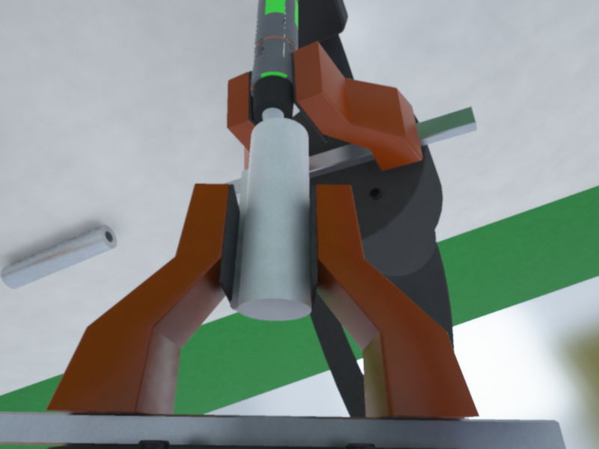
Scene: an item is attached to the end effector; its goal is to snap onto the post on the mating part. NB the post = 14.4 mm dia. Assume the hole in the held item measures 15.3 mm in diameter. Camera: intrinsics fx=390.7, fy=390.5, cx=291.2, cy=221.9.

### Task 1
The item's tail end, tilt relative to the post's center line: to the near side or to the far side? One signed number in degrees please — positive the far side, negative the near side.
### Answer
-1
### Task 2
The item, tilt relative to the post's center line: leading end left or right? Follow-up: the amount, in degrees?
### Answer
0 degrees
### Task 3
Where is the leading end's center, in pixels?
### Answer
x=279, y=137
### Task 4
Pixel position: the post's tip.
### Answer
x=272, y=132
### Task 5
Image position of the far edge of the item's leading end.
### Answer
x=278, y=156
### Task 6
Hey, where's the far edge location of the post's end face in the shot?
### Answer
x=272, y=137
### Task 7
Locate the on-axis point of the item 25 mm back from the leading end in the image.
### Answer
x=277, y=203
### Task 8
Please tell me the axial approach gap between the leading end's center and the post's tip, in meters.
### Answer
0.0021
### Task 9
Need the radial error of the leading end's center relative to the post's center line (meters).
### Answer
0.0025
